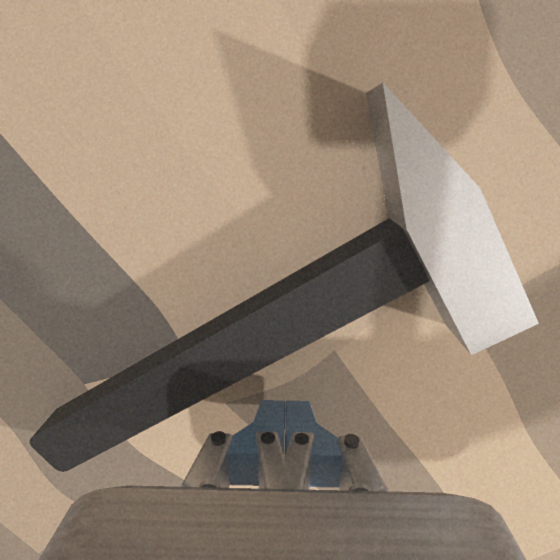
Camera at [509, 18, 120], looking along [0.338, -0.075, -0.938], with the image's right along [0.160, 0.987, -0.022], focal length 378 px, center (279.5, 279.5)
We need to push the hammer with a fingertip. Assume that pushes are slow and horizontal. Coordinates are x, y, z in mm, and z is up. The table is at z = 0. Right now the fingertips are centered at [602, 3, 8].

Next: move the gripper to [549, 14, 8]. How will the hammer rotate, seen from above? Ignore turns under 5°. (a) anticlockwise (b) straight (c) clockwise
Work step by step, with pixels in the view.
The push goes from [285, 414] to [296, 275].
In the view, it goes mostly up.
The center of mass is at [417, 255].
The push's line passes left of the center of mass.
Pushing up, left of the center of mass, turns it clockwise.
Answer: c

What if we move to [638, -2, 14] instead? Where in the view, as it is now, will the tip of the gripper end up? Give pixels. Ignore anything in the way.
[289, 501]

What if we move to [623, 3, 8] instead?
[293, 459]
